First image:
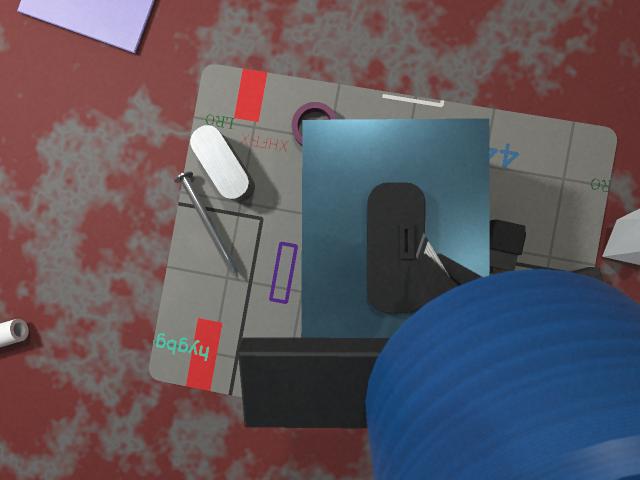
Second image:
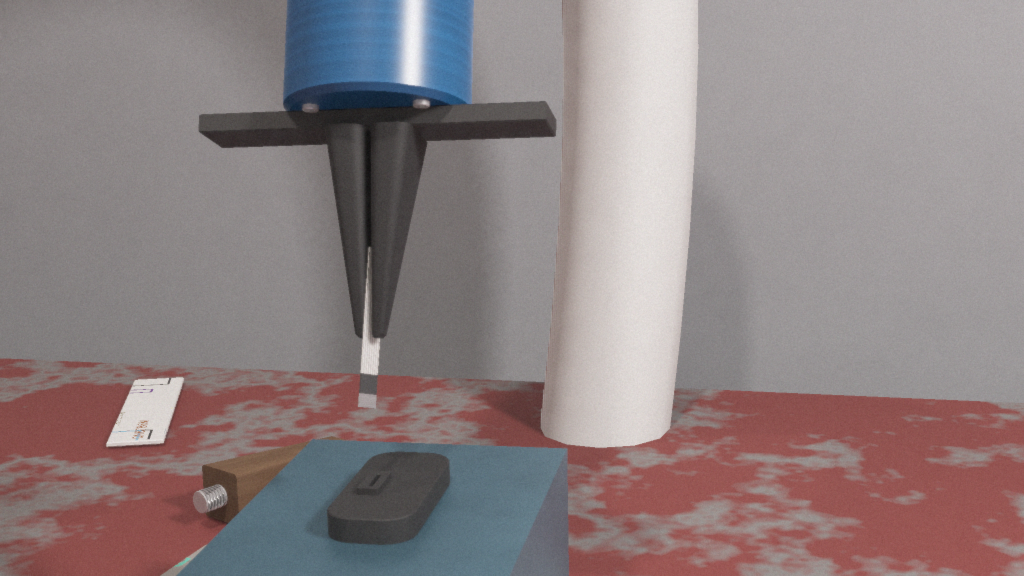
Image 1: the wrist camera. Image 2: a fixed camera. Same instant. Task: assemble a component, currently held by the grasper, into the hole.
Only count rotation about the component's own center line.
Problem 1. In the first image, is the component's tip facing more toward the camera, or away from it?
Away
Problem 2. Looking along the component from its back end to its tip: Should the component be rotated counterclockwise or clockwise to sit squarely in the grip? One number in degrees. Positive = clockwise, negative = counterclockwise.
-14
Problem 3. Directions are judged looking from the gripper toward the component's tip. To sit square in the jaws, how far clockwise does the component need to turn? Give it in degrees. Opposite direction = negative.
-14
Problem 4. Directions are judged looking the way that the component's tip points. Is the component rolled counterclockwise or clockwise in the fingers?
Clockwise
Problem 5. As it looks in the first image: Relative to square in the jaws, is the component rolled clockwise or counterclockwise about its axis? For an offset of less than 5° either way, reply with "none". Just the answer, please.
Clockwise
